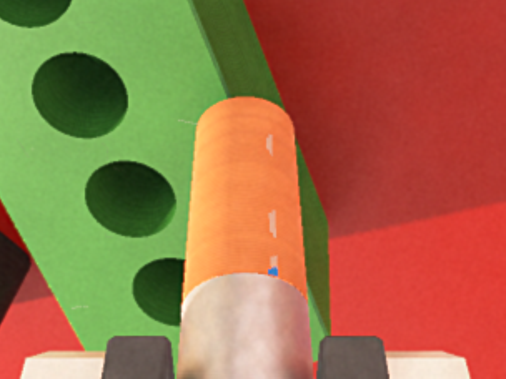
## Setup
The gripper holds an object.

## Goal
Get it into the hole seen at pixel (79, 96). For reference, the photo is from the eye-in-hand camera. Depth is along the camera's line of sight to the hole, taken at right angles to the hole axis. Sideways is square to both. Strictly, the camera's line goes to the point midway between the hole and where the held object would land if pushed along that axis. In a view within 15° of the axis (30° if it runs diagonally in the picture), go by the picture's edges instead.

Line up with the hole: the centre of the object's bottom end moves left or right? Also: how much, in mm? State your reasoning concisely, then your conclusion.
Tip at (245, 131), hole at (79, 96)
Gap along the axis ≈ 5.4 mm
Pushed straight in, it lands at (248, 112)
Its miss has a component of 163.1 px right
Scale that way ≈ 6.42 px/mm
Offset = 163.1 / 6.42 = 25.4 mm
Final answer: Left, 25.4 mm
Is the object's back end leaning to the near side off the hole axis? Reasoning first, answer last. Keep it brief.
Tip at (245, 131)
30 mm back along its center line: (245, 323)
If it were straight, that would be at (219, 285)
The difference has a component of 32.3 px to the far side
At about 7.09 px/mm, that's 32.3 / 7.09 = 4.6 mm
Its back end leans asin(4.6 / 30) = 9° that way, so its tip points to the near side
Final answer: No
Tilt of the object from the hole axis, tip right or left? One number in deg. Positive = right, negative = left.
-9
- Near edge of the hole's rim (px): (93, 55)
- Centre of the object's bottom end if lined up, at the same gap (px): (68, 114)
